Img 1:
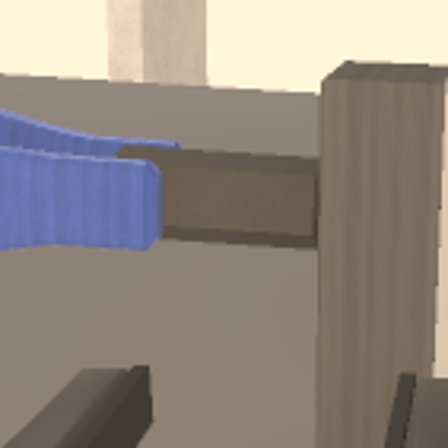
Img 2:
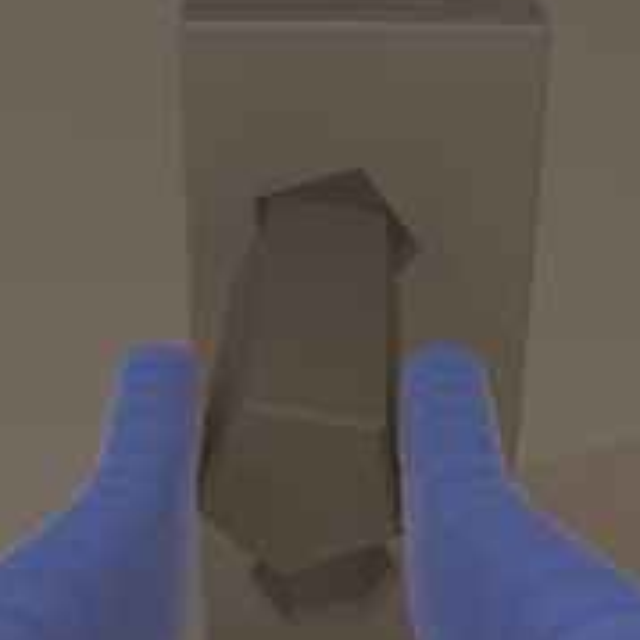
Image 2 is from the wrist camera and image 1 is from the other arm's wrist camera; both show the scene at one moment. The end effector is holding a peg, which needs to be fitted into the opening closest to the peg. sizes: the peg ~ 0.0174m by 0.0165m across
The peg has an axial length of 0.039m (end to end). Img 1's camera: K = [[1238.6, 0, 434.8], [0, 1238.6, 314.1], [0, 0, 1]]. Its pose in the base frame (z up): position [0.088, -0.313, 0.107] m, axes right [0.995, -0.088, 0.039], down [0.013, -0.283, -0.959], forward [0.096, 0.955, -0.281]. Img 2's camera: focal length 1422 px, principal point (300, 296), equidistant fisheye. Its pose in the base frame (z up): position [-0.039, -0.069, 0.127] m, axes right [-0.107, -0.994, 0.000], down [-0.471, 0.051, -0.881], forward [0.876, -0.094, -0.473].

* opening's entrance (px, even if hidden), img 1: (331, 197)
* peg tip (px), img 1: (323, 205)
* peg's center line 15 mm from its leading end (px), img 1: (243, 199)
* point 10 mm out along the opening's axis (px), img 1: (278, 195)
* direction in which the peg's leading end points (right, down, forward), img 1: [1.00, 0.07, -0.05]
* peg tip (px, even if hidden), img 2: (320, 268)
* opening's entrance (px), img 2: (330, 246)
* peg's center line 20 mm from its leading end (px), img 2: (311, 368)
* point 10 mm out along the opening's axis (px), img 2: (331, 293)
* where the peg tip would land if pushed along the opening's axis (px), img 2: (320, 261)
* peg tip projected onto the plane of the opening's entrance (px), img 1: (332, 205)

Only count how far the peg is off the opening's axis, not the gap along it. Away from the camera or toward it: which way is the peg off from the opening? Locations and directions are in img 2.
away

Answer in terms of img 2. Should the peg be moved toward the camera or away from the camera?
toward the camera

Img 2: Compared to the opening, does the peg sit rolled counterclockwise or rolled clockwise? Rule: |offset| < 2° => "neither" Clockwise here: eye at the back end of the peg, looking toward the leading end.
clockwise

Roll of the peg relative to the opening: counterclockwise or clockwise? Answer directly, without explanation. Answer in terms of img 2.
clockwise

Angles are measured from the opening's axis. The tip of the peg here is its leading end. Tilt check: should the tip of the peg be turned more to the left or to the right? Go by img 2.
left

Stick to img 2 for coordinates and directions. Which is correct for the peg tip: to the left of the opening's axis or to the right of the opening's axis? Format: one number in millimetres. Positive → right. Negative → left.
-1

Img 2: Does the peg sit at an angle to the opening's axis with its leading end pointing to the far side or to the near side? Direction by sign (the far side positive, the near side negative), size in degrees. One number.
+1
